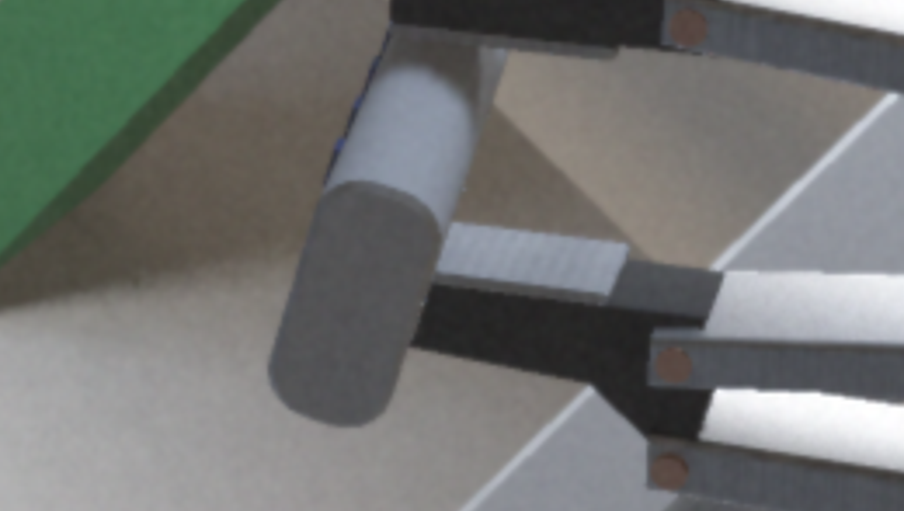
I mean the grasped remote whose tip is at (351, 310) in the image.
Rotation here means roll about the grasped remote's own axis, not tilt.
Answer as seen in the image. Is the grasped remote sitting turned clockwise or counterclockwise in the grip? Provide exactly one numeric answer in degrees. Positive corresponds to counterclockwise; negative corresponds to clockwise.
-16
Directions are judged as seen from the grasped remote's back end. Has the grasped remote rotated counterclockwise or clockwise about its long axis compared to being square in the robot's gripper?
counterclockwise
